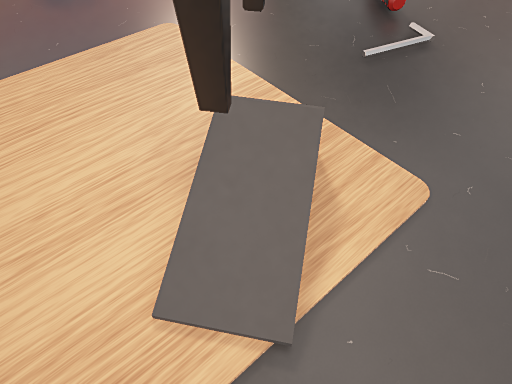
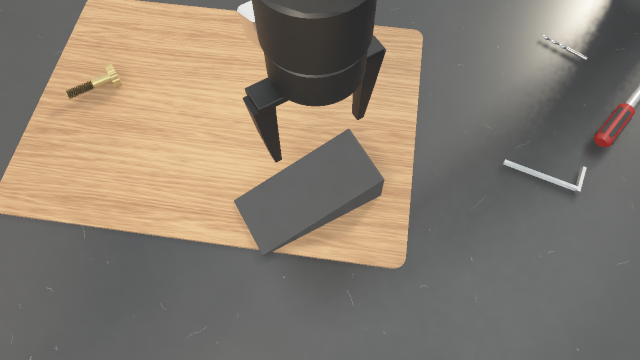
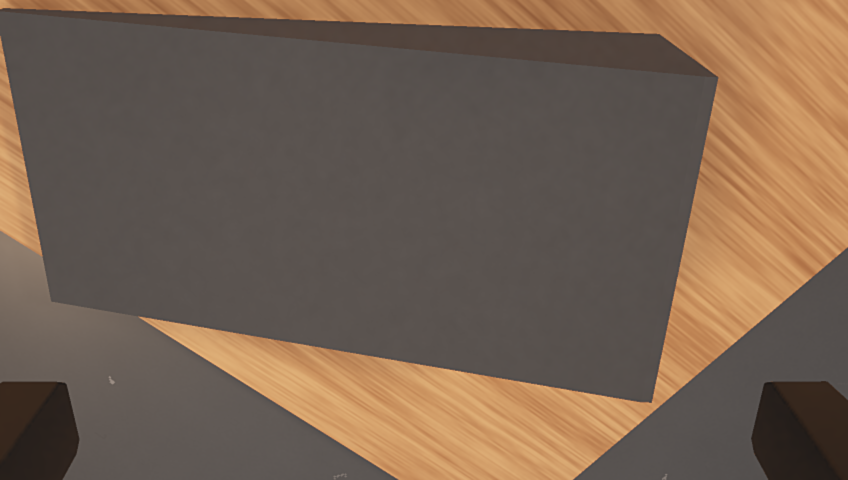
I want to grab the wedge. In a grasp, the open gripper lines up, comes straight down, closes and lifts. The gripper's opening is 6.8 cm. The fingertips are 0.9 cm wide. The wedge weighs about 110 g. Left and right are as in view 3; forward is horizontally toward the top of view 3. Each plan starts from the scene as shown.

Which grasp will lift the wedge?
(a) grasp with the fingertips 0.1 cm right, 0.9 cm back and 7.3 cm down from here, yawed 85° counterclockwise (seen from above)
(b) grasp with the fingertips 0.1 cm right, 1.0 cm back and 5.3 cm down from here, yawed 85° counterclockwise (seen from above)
(a)

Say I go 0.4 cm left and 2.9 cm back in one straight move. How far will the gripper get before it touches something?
All the way

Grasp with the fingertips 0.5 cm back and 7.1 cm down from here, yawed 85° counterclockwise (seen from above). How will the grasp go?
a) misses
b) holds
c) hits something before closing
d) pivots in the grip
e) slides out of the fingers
b

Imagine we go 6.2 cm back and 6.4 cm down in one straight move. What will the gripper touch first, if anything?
Nothing

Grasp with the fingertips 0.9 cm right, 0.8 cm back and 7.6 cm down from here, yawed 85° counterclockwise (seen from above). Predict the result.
It's held firmly, and lifts cleanly.

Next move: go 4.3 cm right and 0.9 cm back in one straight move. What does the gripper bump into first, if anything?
Nothing
